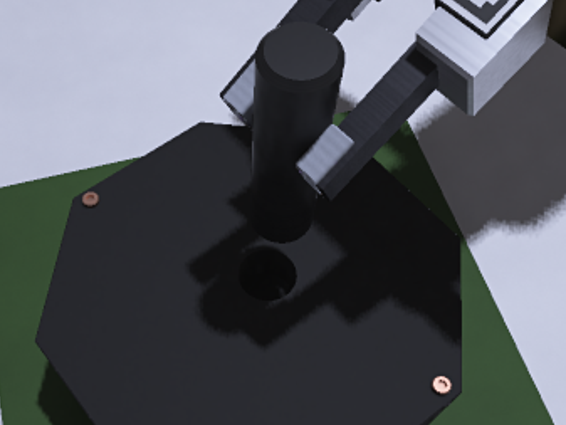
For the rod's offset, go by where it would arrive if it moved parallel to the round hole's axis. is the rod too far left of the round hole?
no

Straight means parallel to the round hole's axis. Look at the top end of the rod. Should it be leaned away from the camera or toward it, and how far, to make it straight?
Away from the camera, 3 degrees

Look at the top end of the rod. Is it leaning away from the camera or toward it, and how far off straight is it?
Toward the camera, 3 degrees

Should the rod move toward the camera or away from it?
toward

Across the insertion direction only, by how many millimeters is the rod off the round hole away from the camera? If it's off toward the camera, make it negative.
+7.0 mm

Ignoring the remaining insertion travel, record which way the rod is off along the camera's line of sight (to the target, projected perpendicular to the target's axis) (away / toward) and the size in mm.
Away, 7.0 mm
